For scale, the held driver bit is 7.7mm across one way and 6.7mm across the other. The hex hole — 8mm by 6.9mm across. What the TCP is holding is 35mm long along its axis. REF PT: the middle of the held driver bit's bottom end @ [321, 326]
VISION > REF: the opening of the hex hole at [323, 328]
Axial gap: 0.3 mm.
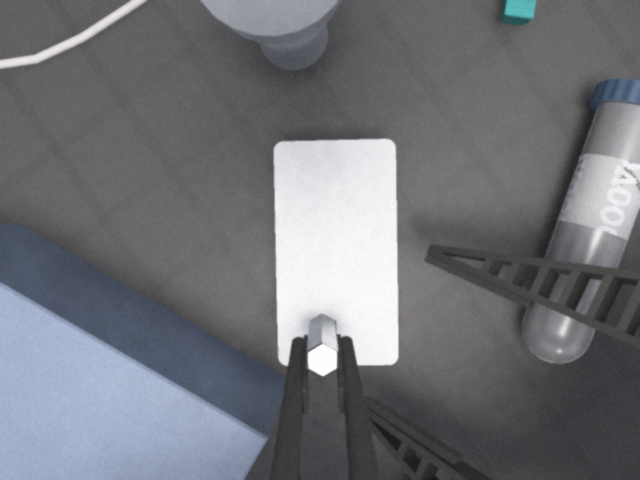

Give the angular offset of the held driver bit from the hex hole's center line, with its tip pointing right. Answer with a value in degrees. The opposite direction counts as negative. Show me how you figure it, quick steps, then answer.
Tip at [321, 326]
30 mm back along its center line: [322, 354]
If it were straight, that would be at [317, 352]
The difference has a component of 4.8 px right
At about 4.48 px/mm, that's 4.8 / 4.48 = 1.1 mm
Its back end leans asin(1.1 / 30) = 2° that way, so its tip points left
=> -2

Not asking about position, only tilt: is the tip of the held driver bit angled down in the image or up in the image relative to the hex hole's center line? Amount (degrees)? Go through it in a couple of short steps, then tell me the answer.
Tip at [321, 326]
30 mm back along its center line: [322, 354]
If it were straight, that would be at [317, 352]
The difference has a component of 2.1 px down in the image
At about 4.44 px/mm, that's 2.1 / 4.44 = 0.5 mm
Its back end leans asin(0.5 / 30) = 1° that way, so its tip points up in the image
=> up, 1°

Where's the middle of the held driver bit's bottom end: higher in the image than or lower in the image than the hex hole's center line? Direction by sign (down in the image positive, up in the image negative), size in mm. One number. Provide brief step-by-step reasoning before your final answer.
Tip at [321, 326], hex hole at [323, 328]
Gap along the axis ≈ 0.3 mm
Pushed straight in, it lands at [322, 326]
Its miss has a component of 1.7 px up in the image
Scale that way ≈ 3.63 px/mm
Offset = 1.7 / 3.63 = 0.5 mm
=> -0.5

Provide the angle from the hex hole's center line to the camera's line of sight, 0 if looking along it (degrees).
11°

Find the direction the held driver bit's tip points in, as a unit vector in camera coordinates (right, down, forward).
[0.00, -0.07, 1.00]

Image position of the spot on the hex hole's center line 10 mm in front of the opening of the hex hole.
[322, 335]
